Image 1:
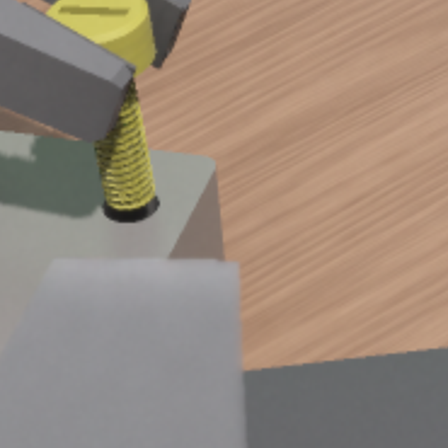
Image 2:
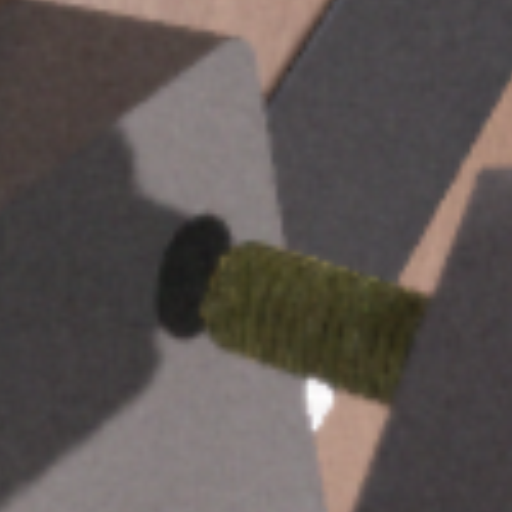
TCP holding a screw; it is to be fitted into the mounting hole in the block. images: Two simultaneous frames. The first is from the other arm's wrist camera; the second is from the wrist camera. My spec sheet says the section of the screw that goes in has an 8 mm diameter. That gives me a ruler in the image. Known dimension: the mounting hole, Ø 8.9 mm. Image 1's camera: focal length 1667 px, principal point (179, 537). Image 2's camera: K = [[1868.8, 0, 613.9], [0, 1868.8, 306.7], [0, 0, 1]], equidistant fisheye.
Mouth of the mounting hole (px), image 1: (130, 205)
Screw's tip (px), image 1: (130, 195)
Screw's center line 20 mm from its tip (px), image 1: (107, 80)
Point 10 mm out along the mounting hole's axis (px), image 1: (123, 151)
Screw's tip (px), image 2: (237, 295)
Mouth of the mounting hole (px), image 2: (196, 277)
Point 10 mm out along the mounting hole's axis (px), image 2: (316, 311)
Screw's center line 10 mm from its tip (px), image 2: (355, 333)
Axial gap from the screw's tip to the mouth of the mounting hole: 2.8 mm
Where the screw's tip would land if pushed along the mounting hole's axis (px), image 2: (204, 285)
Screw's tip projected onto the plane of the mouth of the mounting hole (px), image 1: (132, 210)
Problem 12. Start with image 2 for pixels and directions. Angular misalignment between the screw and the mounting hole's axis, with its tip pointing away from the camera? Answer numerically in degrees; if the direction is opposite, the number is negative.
3
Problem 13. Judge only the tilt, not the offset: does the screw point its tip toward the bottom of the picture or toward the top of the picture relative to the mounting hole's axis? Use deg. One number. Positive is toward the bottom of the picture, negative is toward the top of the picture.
-2
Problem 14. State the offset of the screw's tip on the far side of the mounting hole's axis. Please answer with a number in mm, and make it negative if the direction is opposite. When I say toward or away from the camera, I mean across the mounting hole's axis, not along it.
1.3
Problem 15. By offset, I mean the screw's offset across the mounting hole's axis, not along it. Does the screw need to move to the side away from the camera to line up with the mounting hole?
No
